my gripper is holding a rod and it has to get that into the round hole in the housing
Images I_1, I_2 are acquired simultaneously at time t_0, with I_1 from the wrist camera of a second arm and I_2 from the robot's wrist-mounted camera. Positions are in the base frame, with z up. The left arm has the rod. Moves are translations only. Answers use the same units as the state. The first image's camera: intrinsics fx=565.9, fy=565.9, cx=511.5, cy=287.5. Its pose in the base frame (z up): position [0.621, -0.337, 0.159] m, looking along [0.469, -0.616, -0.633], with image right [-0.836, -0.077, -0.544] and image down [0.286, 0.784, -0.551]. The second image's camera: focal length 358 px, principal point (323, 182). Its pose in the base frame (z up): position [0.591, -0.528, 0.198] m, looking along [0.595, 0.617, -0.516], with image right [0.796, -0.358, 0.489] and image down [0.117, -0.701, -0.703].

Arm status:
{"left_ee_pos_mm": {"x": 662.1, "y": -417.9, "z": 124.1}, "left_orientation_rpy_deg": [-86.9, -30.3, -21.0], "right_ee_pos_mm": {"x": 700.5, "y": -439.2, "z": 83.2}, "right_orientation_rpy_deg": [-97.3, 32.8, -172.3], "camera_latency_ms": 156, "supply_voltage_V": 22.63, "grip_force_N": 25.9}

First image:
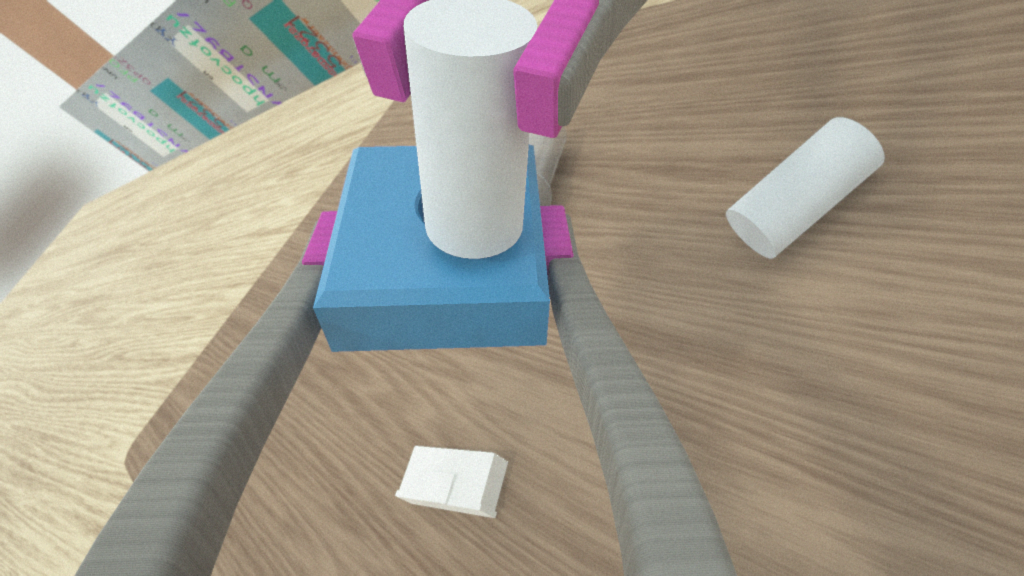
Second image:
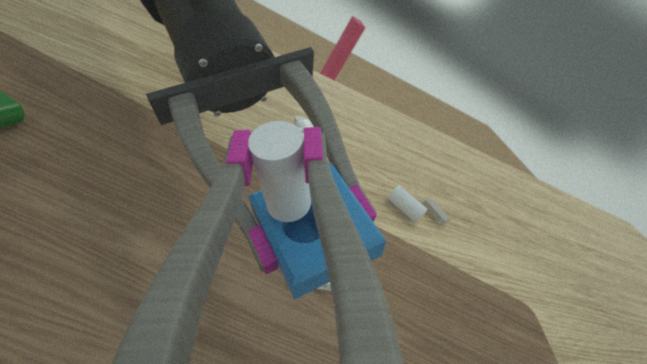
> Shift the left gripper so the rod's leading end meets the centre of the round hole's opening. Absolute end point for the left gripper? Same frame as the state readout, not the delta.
{"x": 667.6, "y": -428.5, "z": 123.0}
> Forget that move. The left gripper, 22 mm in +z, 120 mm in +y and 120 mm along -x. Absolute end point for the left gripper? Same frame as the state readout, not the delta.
{"x": 542.1, "y": -297.9, "z": 146.1}
